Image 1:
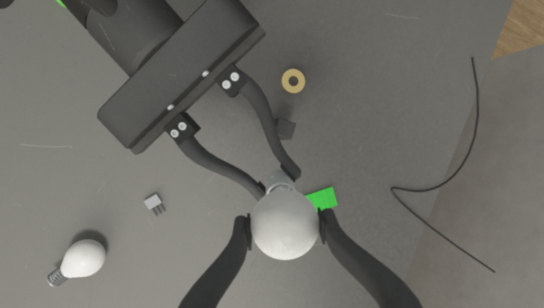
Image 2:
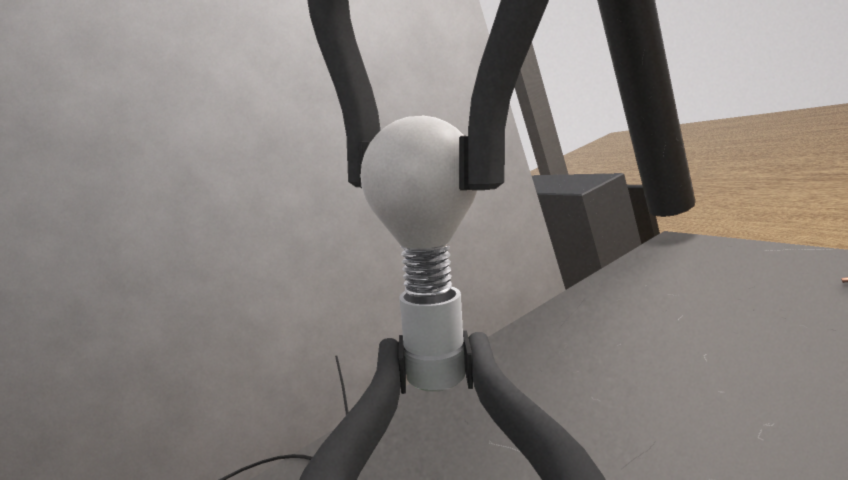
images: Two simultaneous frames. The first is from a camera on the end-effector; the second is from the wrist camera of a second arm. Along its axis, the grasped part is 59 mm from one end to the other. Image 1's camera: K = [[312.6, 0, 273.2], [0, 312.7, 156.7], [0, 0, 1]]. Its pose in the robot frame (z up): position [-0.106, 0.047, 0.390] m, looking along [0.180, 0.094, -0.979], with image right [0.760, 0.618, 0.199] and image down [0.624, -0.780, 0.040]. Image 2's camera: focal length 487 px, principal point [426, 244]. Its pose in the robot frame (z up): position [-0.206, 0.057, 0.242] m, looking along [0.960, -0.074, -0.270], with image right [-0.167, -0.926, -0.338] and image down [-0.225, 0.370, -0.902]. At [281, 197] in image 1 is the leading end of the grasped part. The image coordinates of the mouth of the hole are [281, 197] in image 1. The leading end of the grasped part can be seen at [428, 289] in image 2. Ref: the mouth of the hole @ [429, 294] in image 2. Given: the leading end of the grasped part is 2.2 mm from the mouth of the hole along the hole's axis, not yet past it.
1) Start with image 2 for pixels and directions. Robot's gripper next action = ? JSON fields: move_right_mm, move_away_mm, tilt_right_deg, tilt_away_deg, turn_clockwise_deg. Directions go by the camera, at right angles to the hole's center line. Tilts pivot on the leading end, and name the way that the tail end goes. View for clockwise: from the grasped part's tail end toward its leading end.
{"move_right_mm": 0.5, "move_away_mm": 0.5, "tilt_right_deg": 0, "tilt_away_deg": 0, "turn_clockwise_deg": 0}
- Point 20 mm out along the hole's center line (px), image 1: [282, 209]
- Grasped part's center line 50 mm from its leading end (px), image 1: [285, 232]
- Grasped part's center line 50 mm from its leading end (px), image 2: [417, 143]
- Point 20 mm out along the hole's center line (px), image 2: [425, 239]
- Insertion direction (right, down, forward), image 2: [0.07, 0.97, 0.24]
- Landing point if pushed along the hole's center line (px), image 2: [428, 295]
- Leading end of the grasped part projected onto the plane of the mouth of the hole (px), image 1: [281, 196]
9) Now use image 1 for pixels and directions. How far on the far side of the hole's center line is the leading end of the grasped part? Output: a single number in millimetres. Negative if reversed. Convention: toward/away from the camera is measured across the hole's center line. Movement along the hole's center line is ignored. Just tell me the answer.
-1
